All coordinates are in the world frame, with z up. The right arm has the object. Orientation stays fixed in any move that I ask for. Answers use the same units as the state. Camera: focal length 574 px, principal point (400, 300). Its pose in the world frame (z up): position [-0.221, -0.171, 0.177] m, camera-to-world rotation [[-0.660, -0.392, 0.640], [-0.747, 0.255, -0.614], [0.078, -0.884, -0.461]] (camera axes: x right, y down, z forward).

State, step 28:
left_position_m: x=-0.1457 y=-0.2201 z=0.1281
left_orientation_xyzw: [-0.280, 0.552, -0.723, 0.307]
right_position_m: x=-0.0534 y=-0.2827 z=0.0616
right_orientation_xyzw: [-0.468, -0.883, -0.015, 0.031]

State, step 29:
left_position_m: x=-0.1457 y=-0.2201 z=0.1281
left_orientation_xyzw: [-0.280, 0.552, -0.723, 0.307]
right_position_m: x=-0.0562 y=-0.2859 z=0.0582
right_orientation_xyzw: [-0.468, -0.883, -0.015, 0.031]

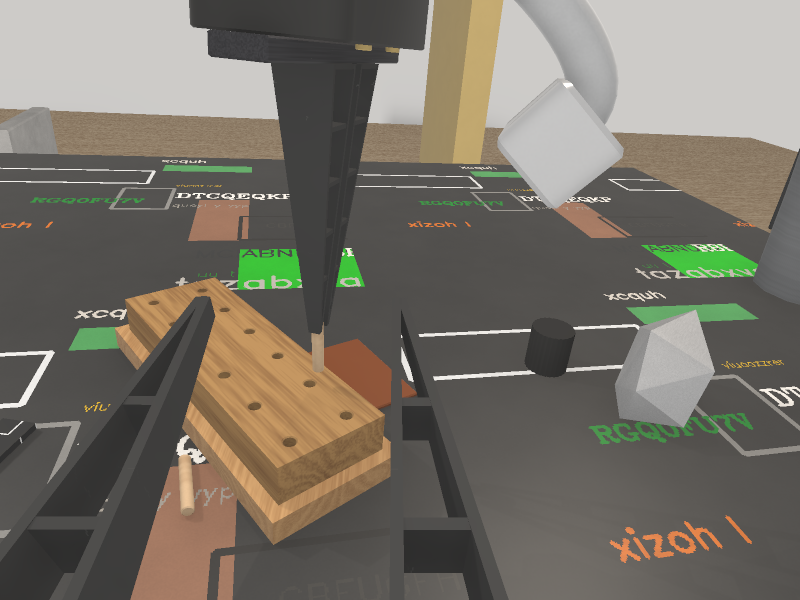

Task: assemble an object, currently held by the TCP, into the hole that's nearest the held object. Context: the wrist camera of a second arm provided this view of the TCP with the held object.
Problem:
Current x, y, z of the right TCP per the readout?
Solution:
x=-0.0562 y=-0.2859 z=0.0582
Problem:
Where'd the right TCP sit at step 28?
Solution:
x=-0.0534 y=-0.2827 z=0.0616
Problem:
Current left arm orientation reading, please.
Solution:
[-0.280, 0.552, -0.723, 0.307]
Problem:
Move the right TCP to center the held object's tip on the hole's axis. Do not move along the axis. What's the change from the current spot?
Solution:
x=0.0024 y=0.0027 z=0.0000
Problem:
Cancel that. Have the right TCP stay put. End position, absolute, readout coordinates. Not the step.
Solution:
x=-0.0562 y=-0.2859 z=0.0582
